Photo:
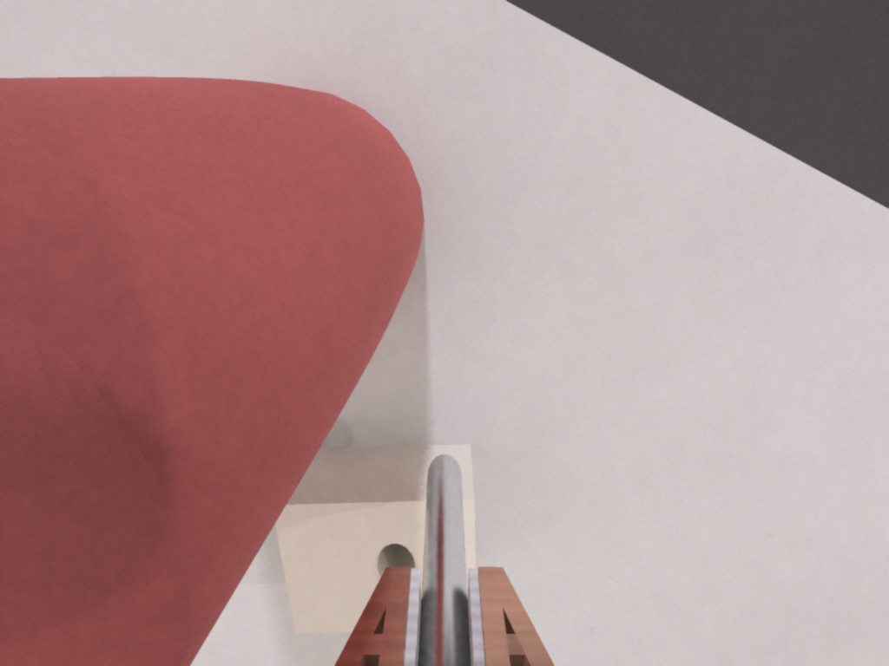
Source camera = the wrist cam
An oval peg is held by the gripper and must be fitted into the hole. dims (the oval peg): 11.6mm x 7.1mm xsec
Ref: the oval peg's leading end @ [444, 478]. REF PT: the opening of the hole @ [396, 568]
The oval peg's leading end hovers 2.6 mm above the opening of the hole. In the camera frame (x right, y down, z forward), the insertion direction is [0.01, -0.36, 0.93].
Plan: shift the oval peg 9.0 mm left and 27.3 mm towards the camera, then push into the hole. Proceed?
No. That move goes the wrong way. Roll the oval peg 2 deg counterclockwise, as seen from its back end. Move the oval peg 9.0 mm left and 27.3 mm away from the camera. Then push it straight in.

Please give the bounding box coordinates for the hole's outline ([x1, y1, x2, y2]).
[376, 546, 415, 590]

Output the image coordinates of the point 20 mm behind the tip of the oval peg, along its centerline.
[444, 550]

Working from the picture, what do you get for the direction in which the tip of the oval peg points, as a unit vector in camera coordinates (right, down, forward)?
[0.00, -0.36, 0.93]

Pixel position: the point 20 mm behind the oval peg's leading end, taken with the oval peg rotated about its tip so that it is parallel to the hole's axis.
[443, 550]

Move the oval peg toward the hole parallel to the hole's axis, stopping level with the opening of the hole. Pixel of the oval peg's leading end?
[444, 470]
